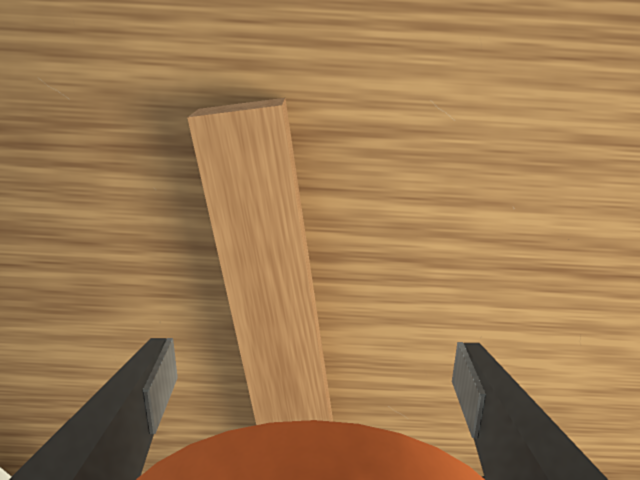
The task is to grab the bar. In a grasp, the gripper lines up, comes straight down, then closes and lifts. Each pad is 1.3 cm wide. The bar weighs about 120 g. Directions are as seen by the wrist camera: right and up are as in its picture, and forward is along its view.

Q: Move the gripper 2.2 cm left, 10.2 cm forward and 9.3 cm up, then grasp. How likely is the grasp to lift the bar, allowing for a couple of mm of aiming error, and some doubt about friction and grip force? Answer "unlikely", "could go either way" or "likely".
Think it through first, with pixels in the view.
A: Open fingertips: [189, 103] and [348, 106]
Their height above the table: 0.9 cm
Way in: clear.
The fingers overlap it by 1.4 cm from their tips.
Width at the pads: 4.1 cm
Once gripped, the pads press on it head-on.
Weight: about 120 g
Center of mass: [275, 310], 10.7 cm horizontally from the middle of where it's gripped
The pads can hold that.
Answer: likely
